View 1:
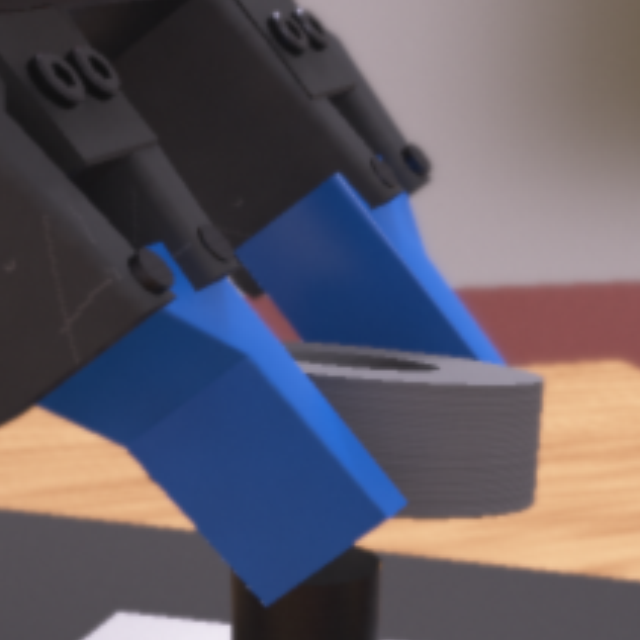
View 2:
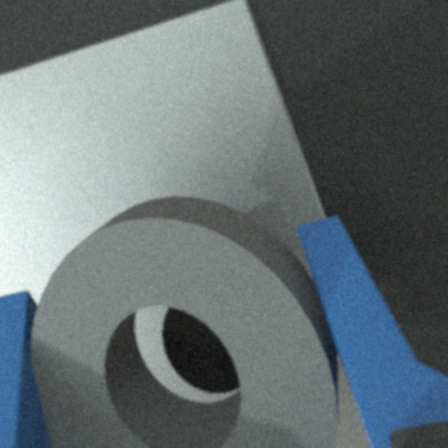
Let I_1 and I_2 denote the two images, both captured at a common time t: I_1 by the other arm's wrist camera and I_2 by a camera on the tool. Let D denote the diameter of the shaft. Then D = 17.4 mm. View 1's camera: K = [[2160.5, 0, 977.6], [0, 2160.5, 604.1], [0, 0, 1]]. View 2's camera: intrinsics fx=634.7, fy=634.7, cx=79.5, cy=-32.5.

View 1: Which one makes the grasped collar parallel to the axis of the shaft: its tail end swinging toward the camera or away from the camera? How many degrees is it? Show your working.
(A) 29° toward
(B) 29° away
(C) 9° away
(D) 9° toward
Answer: If it were straight, the grasped collar would be seen about 73° from end-on
It's seen about 82° from end-on
Its tail end leans 82 - 73 = 9° away from the camera, so its leading end points toward the camera
=> D
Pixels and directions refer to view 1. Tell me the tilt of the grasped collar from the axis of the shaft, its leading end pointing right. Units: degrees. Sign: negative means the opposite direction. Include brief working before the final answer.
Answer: Leading end at [345, 488]
10 mm back along its center line: [350, 405]
If it were straight, that would be at [346, 407]
The difference has a component of 4.4 px right
At about 8.82 px/mm, that's 4.4 / 8.82 = 0.5 mm
Its tail end leans asin(0.5 / 10) = 3° that way, so its leading end points left
=> -3
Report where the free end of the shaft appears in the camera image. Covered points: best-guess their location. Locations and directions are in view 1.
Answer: [306, 561]
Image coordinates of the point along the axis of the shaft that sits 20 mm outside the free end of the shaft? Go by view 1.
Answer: [307, 399]
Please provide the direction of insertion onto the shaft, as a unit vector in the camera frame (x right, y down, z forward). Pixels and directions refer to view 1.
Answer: [-0.11, 0.94, 0.33]
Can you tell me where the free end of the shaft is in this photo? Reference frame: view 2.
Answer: [211, 339]
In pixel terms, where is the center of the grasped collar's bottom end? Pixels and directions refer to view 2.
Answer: [193, 335]
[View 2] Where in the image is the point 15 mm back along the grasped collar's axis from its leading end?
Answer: [170, 379]
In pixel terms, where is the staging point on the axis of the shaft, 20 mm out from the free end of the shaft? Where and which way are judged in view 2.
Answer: [206, 392]
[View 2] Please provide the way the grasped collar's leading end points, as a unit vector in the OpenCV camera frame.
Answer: [0.38, 0.11, 0.92]
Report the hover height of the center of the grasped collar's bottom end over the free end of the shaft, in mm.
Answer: 9.2 mm
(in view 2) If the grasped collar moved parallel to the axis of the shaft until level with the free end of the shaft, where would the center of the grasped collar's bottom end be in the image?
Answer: [196, 316]
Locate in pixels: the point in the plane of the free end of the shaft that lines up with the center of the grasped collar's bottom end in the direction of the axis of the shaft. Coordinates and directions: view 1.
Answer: [344, 561]
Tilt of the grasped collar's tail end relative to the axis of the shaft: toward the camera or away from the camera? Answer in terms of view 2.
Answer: away
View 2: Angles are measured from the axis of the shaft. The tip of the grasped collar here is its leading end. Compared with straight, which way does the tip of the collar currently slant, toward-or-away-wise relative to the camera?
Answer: Toward the camera
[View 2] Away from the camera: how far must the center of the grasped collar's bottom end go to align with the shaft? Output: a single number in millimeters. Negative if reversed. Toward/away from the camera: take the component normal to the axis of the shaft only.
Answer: 3.2
